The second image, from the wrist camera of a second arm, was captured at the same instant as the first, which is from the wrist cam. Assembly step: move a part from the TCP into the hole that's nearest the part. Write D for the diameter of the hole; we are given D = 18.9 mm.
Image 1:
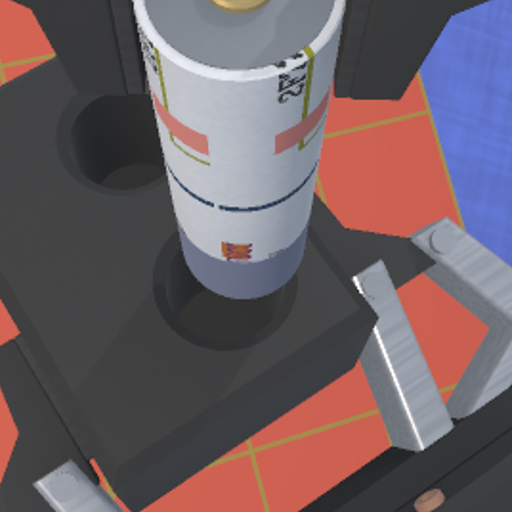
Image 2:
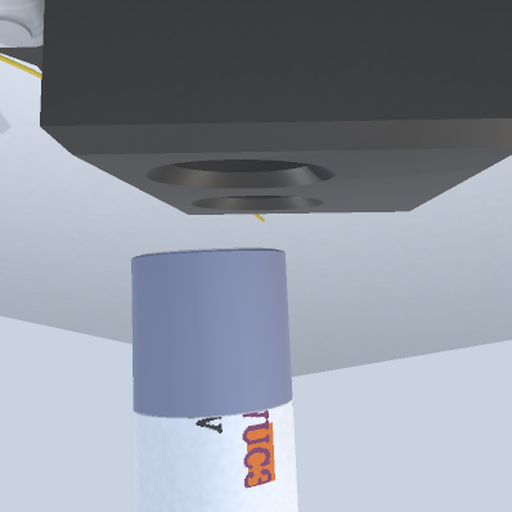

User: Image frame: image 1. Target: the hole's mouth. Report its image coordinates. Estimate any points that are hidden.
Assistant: (225, 279)
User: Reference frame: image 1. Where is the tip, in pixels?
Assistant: (243, 240)
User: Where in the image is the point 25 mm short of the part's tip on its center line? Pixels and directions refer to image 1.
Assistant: (242, 173)
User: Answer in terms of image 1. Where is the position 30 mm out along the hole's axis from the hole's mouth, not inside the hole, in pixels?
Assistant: (224, 201)
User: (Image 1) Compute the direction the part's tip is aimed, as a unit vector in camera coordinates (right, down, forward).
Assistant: [0.02, 0.36, 0.93]
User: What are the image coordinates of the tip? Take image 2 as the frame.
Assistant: (209, 253)
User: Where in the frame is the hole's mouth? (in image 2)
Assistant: (240, 176)
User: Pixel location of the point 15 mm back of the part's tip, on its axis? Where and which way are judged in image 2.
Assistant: (213, 382)
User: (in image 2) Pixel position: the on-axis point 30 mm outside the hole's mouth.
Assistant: (241, 435)
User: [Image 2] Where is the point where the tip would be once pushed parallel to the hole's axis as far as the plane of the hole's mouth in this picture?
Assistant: (209, 177)
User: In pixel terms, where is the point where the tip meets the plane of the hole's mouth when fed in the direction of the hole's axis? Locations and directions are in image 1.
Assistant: (242, 262)
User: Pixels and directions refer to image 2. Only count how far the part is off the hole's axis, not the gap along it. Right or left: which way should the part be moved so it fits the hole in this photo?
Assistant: right
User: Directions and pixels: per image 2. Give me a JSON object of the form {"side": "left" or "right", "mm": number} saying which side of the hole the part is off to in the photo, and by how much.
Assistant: {"side": "left", "mm": 3.8}
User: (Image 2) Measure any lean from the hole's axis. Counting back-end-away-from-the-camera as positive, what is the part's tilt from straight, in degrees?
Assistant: -2 degrees
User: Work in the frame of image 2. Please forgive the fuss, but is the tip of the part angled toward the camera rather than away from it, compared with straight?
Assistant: No
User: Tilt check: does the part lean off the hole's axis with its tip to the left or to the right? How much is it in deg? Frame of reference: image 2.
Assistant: left, 2 deg
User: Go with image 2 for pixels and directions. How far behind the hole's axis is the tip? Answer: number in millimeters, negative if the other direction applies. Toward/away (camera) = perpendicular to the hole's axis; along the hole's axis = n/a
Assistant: 1.4
